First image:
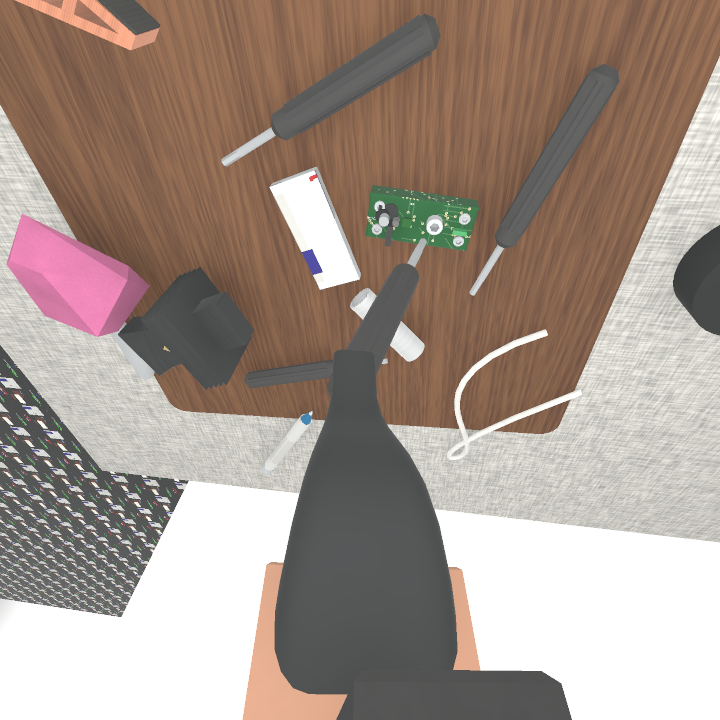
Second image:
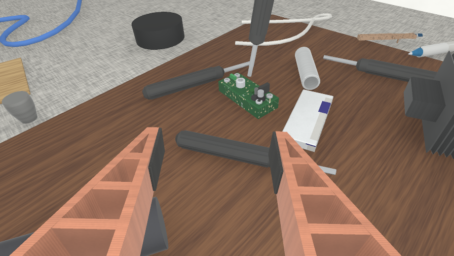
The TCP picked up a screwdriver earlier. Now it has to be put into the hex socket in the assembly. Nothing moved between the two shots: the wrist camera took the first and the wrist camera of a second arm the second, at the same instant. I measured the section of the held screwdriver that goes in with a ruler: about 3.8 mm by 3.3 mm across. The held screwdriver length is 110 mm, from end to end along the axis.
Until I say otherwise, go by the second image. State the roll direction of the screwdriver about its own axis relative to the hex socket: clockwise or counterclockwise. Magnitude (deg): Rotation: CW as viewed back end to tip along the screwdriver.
Unclear from this view: somewhere between 6° clockwise and 25° counterclockwise. A closer look or another angle would help.
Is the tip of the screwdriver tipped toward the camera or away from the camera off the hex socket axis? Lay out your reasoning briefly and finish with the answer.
Tip at (249, 75)
50 mm back along its center line: (260, 20)
If it were straight, that would be at (250, 14)
The difference has a component of 4.1 px toward the camera
At about 0.54 px/mm, that's 4.1 / 0.54 = 7.6 mm
Its back end leans asin(7.6 / 50) = 9° that way, so its tip points away from the camera
Final answer: Away
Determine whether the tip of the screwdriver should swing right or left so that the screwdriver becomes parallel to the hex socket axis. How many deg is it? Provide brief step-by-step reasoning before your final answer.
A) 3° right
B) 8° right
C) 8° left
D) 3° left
Tip at (249, 75)
50 mm back along its center line: (260, 20)
If it were straight, that would be at (250, 14)
The difference has a component of 9.7 px right
At about 1.42 px/mm, that's 9.7 / 1.42 = 6.8 mm
Its back end leans asin(6.8 / 50) = 8° that way, so its tip points left
Final answer: B
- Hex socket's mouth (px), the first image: (434, 227)
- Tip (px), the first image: (423, 241)
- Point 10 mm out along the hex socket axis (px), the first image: (434, 236)
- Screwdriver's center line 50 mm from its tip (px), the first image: (395, 294)
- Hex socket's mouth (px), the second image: (240, 79)
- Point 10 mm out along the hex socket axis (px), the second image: (240, 69)
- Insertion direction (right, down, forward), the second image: [0.04, 0.74, 0.67]
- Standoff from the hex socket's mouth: 3.8 mm
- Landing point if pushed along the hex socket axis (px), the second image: (249, 79)
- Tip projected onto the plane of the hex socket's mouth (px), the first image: (423, 238)
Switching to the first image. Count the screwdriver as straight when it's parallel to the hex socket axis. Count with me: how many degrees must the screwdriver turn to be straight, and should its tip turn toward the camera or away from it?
2 degrees, toward the camera.
